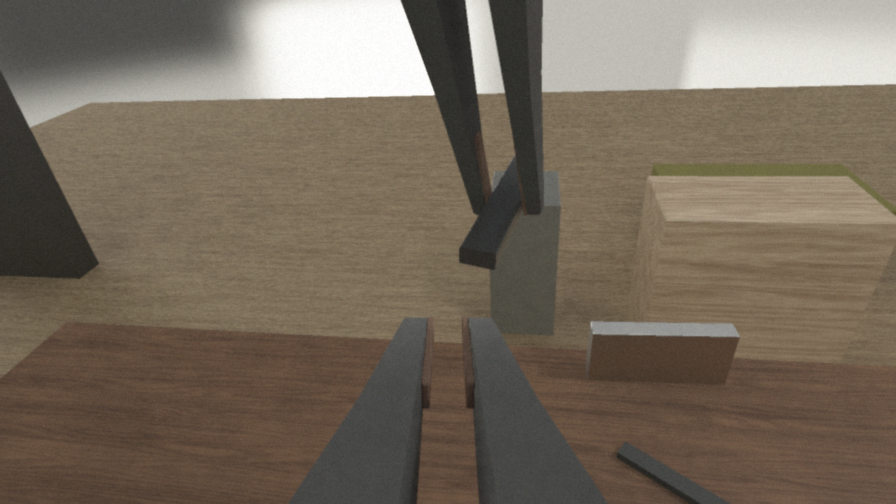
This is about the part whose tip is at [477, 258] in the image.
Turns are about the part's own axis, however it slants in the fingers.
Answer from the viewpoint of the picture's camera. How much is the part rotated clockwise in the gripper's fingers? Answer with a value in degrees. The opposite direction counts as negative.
12
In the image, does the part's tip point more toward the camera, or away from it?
Toward
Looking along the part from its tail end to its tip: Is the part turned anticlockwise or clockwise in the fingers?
Anticlockwise
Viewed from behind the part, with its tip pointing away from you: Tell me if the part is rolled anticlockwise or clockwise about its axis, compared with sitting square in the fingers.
Anticlockwise
